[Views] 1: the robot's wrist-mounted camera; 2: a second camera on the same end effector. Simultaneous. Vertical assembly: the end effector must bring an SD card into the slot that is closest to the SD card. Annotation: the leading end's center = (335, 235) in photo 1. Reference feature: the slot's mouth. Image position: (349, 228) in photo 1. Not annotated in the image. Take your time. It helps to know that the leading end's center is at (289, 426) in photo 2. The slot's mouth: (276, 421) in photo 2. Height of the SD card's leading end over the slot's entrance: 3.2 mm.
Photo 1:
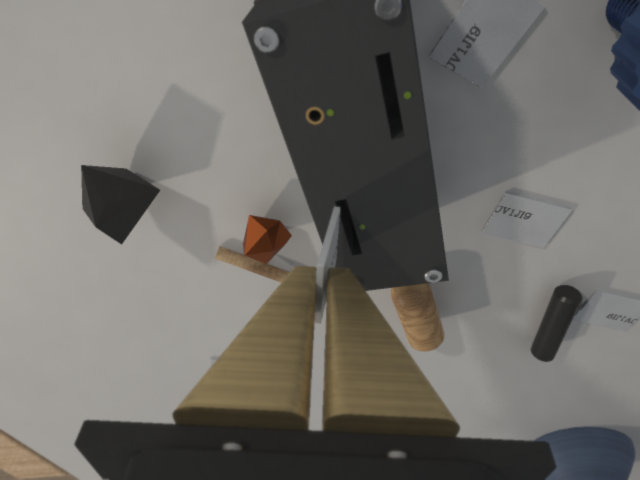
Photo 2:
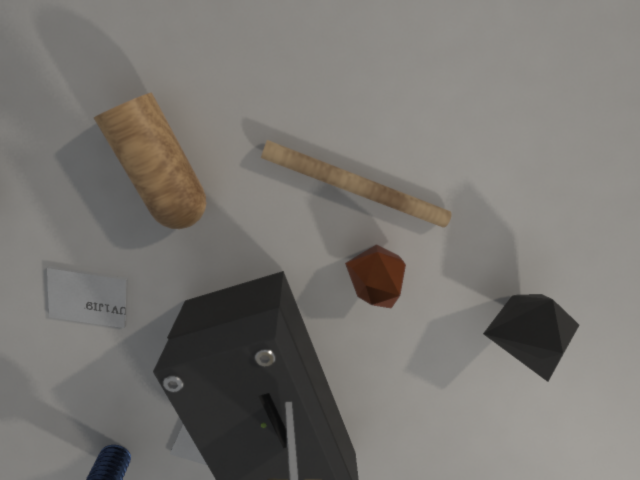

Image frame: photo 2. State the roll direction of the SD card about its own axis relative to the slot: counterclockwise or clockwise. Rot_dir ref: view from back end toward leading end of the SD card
clockwise
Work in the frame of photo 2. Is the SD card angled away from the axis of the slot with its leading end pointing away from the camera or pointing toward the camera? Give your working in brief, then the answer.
If it were straight, the SD card would be seen about 45° from end-on
It's seen about 50° from end-on
Its back end leans 50 - 45 = 5° away from the camera, so its leading end points toward the camera
Final answer: toward
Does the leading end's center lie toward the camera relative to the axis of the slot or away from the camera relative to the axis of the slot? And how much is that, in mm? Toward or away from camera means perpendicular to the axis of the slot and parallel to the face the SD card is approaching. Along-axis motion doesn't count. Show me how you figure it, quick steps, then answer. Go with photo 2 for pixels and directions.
Photo 2: leading end at (289, 426), slot at (276, 421)
Photo 1: leading end at (335, 235), slot at (349, 228)
Let g be the gap along the axis, d the offset away from photo 2's camera, and s the offset to the right in photo 2
s ≈ 4.7 mm
In photo 2 it looks 1.3 mm out along the axis: 0.71 g + 0.71 d - 0.01 s = 1.3
In photo 1 it looks 2.6 mm out along the axis: 0.63 g - 0.77 d - 0.09 s = 2.6
Solving: g = 3.2 mm, d = -1.3 mm
Final answer: toward, 1.3 mm
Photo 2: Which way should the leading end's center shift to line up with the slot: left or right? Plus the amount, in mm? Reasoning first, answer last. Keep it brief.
Leading end at (289, 426), slot at (276, 421)
Gap along the axis ≈ 3.2 mm
Pushed straight in, it lands at (290, 419)
Its miss has a component of 13.3 px right
Scale that way ≈ 2.82 px/mm
Offset = 13.3 / 2.82 = 4.7 mm
Final answer: left, 4.7 mm
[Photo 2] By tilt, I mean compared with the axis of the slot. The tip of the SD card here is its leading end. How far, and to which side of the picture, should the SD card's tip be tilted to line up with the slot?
6° to the right
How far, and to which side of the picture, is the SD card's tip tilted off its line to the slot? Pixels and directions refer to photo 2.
6° to the left
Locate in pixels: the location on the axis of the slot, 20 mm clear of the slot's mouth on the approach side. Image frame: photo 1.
(346, 267)
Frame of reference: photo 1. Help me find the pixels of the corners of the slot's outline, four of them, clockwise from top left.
(334, 201), (346, 199), (362, 254), (351, 255)
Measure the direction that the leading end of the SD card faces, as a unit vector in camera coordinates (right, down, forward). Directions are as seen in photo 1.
[0.18, -0.58, 0.79]
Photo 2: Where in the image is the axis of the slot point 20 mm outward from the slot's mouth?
(272, 469)
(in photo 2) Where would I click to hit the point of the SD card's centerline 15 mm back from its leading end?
(292, 464)
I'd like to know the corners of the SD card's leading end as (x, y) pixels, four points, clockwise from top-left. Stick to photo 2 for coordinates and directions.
(285, 401), (291, 401), (293, 449), (287, 449)
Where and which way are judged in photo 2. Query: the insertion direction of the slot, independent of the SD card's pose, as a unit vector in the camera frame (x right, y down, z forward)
[-0.02, -0.39, 0.92]
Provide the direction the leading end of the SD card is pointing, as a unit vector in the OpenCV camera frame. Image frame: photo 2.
[-0.12, -0.46, 0.88]
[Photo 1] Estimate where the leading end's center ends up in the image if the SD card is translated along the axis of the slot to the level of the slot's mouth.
(335, 229)
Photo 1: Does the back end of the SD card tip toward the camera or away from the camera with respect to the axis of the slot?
toward
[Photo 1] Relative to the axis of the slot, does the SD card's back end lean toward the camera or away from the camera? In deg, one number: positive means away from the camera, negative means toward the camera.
-4
